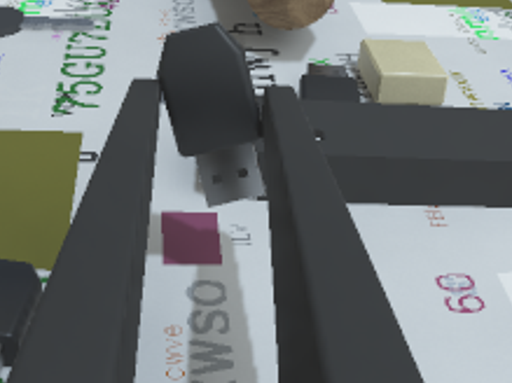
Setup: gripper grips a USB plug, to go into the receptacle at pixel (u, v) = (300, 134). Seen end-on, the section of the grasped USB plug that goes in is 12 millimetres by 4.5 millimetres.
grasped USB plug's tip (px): (236, 197)
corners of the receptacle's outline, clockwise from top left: (274, 128), (324, 130), (326, 140), (276, 137)
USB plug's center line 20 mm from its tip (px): (212, 105)
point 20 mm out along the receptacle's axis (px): (309, 59)
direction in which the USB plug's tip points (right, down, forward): [0.25, 0.94, 0.22]
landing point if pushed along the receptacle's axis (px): (235, 218)
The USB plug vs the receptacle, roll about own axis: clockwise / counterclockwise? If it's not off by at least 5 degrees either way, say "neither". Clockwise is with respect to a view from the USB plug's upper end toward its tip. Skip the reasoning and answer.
neither
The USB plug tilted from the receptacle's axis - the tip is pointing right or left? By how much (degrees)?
right, 18.7 degrees
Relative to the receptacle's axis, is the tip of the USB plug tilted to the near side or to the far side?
near side
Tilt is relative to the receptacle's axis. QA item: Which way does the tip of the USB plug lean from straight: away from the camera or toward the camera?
The tip leans 10.8° toward the camera.
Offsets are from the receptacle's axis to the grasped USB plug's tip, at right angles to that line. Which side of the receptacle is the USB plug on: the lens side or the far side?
the lens side
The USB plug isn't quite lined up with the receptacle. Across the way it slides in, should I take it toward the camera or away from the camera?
away
